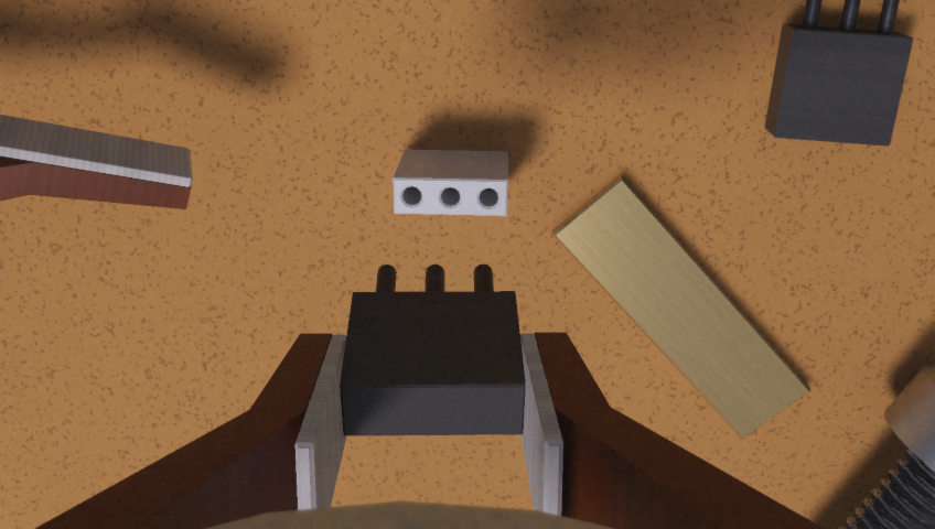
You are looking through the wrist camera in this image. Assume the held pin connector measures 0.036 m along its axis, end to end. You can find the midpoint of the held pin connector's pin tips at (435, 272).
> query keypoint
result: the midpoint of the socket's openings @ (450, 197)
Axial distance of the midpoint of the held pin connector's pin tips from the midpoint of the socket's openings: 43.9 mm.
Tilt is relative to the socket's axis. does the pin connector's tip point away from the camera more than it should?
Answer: no
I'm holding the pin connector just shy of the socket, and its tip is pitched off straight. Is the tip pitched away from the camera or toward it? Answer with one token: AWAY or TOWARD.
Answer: TOWARD
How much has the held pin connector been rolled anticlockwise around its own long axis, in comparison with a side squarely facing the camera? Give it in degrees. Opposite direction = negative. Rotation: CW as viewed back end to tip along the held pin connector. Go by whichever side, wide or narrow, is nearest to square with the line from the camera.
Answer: 1
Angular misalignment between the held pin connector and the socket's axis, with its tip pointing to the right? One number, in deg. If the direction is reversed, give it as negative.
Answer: -6
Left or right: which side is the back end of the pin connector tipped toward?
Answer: Right
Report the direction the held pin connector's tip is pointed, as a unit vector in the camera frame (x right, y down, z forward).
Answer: [-0.02, -0.53, 0.85]
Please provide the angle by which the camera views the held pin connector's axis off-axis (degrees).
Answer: 32°
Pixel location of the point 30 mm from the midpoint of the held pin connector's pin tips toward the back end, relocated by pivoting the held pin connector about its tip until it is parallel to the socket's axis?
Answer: (419, 349)
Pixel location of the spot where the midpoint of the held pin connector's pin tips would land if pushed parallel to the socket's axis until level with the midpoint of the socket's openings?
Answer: (449, 197)
